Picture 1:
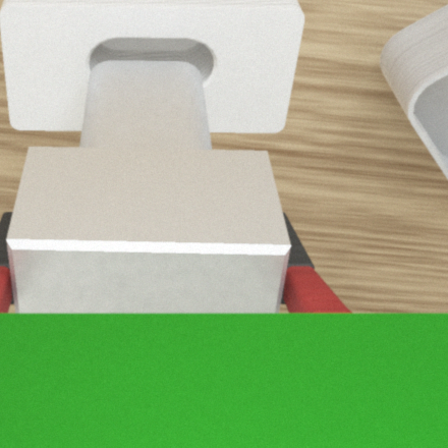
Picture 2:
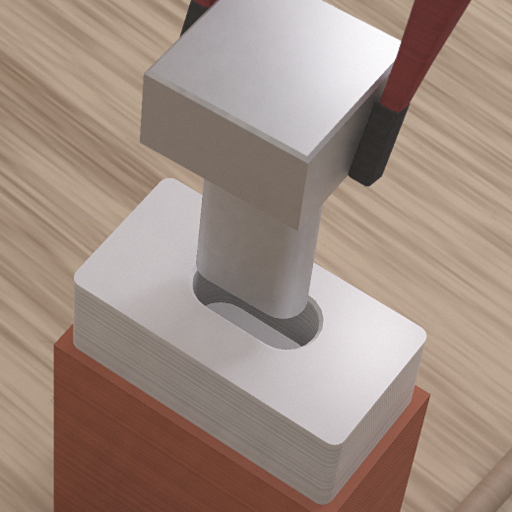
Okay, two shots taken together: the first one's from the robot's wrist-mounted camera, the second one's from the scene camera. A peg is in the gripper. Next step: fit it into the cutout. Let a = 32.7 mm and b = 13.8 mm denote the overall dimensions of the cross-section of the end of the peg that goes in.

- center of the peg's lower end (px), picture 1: (145, 81)
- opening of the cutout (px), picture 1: (151, 66)
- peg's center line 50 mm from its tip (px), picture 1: (145, 202)
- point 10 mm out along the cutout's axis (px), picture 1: (152, 86)
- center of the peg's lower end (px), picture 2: (251, 280)
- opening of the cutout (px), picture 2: (255, 300)
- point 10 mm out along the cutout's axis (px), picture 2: (258, 279)
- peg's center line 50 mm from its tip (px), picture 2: (267, 155)
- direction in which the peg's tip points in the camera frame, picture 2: [-0.02, 0.61, 0.79]
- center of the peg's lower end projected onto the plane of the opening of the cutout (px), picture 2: (249, 296)
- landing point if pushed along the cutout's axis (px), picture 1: (144, 66)
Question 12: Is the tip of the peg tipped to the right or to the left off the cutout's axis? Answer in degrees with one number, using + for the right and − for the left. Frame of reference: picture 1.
1
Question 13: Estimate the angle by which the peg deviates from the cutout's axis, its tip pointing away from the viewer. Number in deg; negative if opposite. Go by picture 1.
3
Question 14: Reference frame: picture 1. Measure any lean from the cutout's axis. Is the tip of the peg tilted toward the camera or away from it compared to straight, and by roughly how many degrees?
Away from the camera, 3°
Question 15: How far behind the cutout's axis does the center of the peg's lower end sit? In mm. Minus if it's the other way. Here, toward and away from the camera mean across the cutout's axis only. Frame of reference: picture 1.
0
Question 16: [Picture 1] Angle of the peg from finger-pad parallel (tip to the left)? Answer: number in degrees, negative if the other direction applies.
-2
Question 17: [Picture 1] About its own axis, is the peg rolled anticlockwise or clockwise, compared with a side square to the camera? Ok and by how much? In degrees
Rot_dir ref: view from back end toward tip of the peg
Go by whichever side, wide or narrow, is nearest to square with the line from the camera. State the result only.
clockwise, 1°
